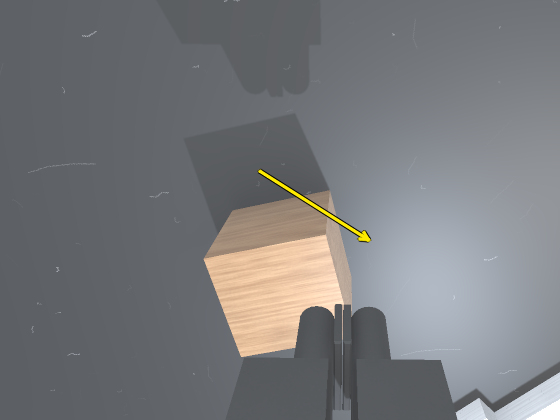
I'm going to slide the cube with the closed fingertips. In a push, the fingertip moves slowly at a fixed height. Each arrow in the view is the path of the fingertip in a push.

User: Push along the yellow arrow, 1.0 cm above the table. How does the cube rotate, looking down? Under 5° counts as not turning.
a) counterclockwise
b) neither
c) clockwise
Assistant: c

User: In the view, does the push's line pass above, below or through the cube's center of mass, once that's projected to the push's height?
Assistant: Above it

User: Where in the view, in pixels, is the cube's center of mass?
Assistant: (287, 269)

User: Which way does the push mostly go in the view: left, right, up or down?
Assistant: right
